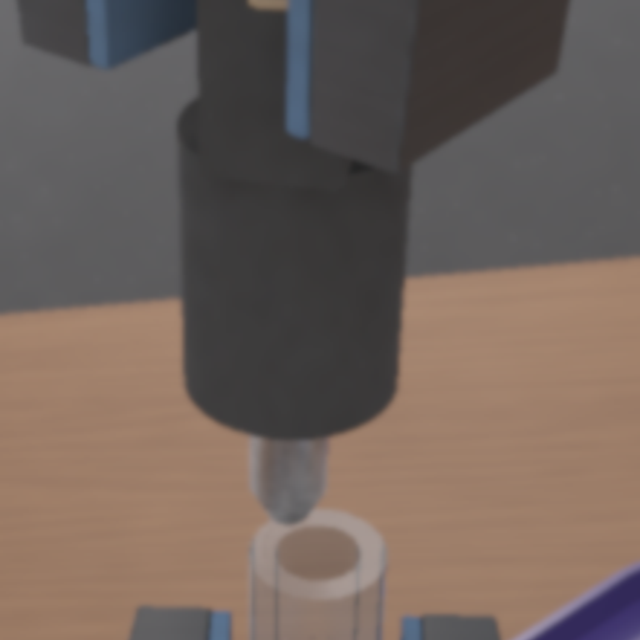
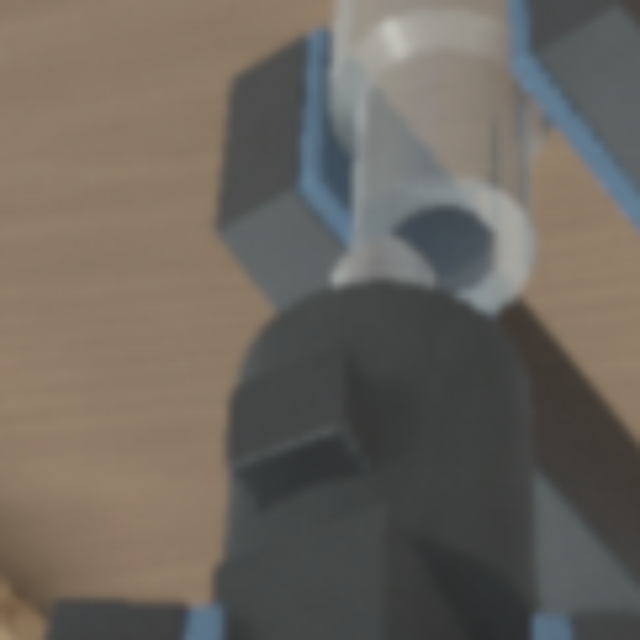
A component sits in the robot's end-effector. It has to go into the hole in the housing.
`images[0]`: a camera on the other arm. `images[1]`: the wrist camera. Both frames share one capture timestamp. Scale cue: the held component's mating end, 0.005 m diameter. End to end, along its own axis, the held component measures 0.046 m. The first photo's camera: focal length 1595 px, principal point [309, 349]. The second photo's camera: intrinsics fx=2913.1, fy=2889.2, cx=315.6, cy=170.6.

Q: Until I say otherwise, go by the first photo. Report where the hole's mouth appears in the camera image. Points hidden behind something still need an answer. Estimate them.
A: [318, 552]

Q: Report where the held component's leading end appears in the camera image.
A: [288, 511]

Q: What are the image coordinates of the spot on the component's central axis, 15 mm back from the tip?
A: [292, 323]

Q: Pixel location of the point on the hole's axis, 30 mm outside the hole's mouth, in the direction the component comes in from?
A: [329, 143]

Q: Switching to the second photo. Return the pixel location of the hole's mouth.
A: [443, 250]

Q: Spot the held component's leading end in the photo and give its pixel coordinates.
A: [384, 258]

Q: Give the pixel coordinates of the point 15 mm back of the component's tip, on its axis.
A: [381, 450]

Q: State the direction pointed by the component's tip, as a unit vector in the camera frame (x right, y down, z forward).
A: [0.03, -0.56, 0.83]

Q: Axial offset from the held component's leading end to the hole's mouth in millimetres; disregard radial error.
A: 1.6 mm

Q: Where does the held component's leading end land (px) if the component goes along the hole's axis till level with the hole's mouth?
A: [384, 240]

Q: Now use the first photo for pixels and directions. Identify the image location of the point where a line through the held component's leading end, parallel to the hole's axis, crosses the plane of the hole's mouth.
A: [287, 530]

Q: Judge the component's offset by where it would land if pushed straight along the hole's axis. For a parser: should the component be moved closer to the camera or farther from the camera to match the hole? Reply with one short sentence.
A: It should be moved closer to the camera.

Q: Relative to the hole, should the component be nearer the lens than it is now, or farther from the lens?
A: Nearer

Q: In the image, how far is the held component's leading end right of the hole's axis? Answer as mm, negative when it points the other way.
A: -2.1

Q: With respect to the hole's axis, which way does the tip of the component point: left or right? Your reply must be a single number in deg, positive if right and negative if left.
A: 0
